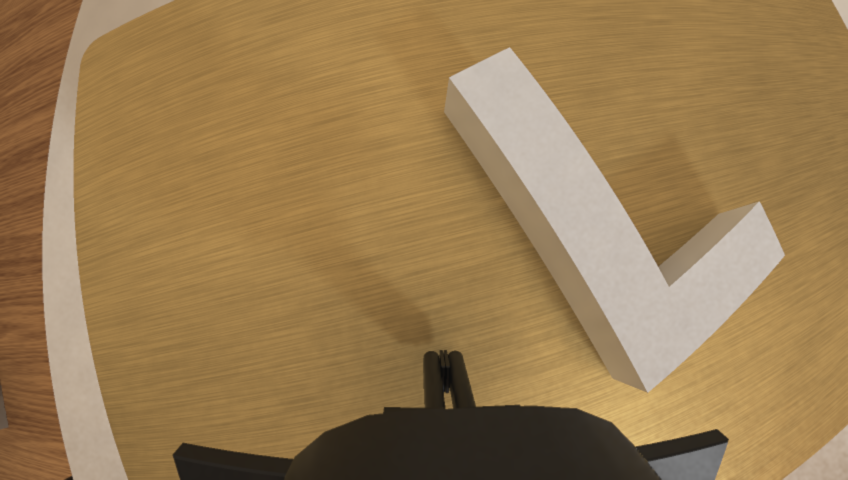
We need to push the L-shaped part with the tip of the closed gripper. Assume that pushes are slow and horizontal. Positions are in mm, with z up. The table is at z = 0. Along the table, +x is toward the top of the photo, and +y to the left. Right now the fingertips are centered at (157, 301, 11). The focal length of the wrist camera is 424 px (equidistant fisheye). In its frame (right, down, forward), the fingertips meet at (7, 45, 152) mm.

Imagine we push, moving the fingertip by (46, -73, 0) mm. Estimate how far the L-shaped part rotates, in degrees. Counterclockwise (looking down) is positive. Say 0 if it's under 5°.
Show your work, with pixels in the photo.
The push goes from (442, 362) to (621, 239).
In the photo, it goes mostly right.
The center of mass is at (623, 239). Projected to the push's height, it's at (618, 240).
The push's line passes through the center of mass.
Pushing right, through the center of mass, slides it with almost no turn.
Answer: 0

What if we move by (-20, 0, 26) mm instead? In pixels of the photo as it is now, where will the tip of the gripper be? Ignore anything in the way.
(447, 438)

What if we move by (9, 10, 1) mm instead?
(417, 340)
